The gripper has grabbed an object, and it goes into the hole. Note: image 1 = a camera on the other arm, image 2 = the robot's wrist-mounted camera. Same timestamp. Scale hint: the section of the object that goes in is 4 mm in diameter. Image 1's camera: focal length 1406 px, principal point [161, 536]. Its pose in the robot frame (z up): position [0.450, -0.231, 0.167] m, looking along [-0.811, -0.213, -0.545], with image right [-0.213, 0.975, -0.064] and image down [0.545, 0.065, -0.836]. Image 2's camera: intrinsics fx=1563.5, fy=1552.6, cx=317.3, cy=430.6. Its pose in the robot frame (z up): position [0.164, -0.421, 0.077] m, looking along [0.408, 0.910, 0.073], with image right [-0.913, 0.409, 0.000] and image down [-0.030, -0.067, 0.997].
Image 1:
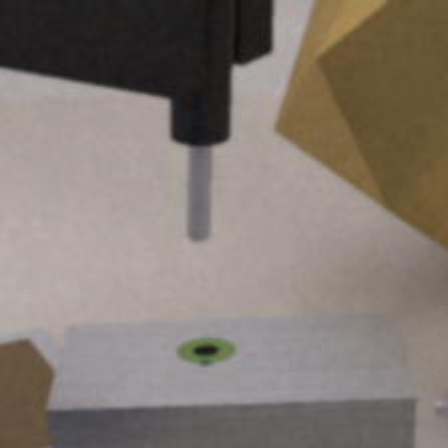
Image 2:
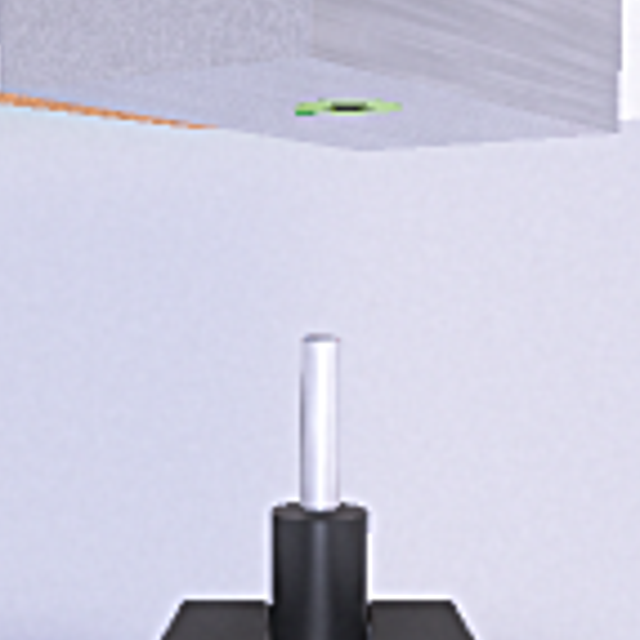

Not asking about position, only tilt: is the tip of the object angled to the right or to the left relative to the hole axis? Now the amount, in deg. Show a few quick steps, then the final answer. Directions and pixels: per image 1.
Tip at [198, 238]
20 mm back along its center line: [200, 123]
If it were straight, that would be at [192, 121]
The difference has a component of 7.7 px to the right
At about 6.2 px/mm, that's 7.7 / 6.2 = 1.2 mm
Its tail end leans asin(1.2 / 20) = 3° that way, so its tip points to the left
So: left, 3°

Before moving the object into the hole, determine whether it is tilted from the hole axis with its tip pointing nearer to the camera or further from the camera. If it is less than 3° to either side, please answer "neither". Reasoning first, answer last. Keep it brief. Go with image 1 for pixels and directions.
If it were straight, the object would be seen about 69° from end-on
It's seen about 65° from end-on
Its tail end leans 69 - 65 = 4° nearer to the camera, so its tip points further from the camera
So: further

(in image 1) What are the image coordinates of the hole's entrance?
[206, 350]

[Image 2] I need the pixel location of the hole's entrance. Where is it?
[348, 107]

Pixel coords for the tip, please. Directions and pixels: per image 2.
[321, 334]

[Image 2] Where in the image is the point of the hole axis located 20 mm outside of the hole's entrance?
[348, 311]

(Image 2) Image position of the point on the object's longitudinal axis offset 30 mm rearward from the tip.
[318, 624]

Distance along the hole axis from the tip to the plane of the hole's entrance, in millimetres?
22.3 mm

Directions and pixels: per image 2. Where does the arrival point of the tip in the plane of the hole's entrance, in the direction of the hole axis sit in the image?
[321, 109]

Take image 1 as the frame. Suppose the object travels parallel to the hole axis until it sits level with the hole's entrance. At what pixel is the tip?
[204, 358]

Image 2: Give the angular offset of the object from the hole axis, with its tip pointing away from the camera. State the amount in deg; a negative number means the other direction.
-5
